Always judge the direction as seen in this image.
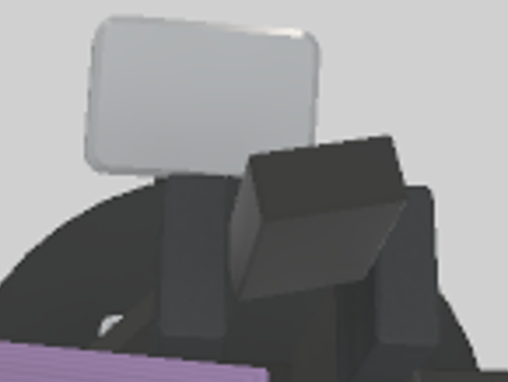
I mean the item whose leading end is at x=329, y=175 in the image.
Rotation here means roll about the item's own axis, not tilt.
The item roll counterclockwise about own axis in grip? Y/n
yes
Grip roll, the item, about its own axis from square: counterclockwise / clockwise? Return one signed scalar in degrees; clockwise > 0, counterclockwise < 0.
-12
